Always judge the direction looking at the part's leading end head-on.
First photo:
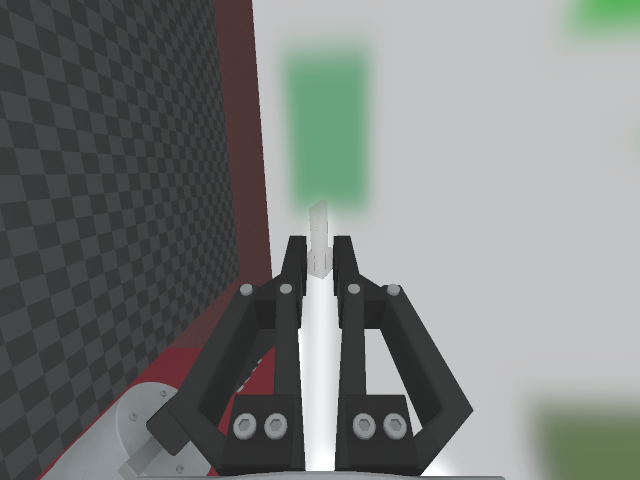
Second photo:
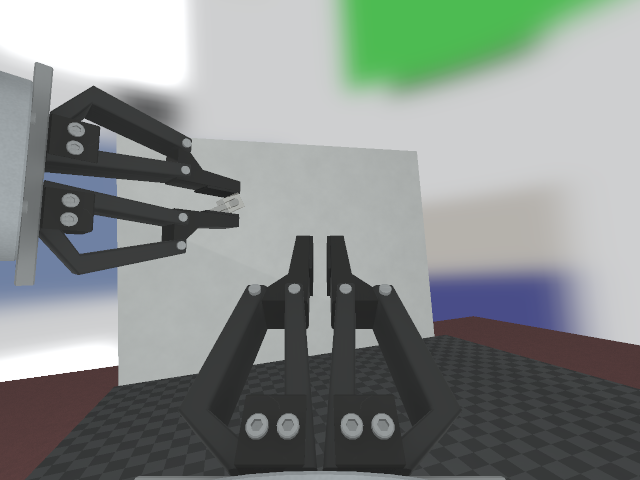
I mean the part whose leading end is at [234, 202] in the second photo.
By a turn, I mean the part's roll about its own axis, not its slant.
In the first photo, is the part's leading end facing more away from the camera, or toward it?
away
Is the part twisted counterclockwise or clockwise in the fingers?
counterclockwise
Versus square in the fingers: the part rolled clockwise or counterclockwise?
counterclockwise
